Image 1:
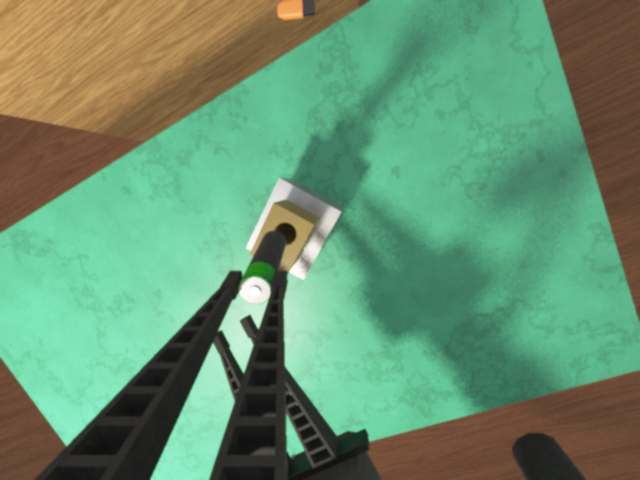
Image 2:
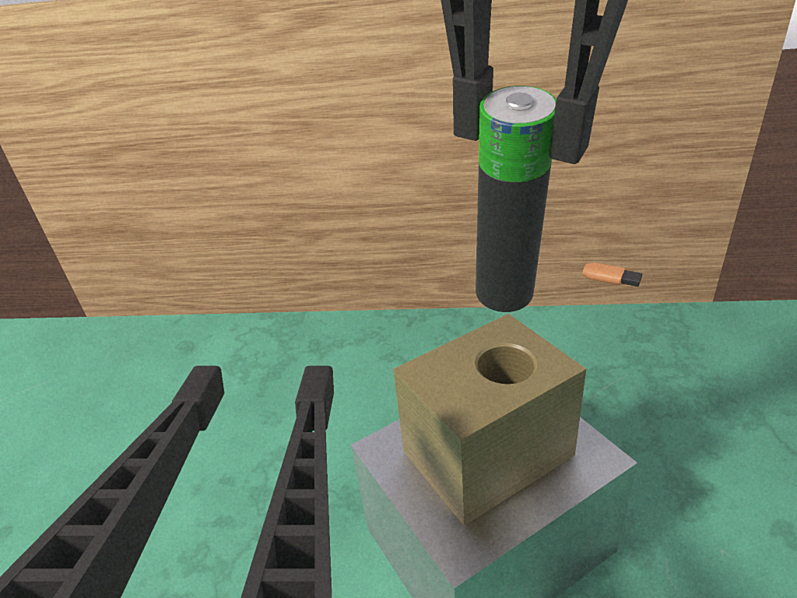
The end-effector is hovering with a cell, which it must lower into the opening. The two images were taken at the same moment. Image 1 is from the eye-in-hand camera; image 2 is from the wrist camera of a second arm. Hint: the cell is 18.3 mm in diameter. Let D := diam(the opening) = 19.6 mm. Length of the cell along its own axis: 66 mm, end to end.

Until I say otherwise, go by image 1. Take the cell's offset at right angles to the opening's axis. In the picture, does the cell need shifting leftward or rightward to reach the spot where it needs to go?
It needs shifting rightward.
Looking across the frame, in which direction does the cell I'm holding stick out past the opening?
To the left.
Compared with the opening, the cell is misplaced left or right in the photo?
Left
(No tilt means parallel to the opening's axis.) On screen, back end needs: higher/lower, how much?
Higher, 11.0°
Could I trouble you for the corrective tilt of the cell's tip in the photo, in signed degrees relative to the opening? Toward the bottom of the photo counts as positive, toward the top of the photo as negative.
+11.0°
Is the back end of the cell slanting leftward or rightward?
It slants rightward.
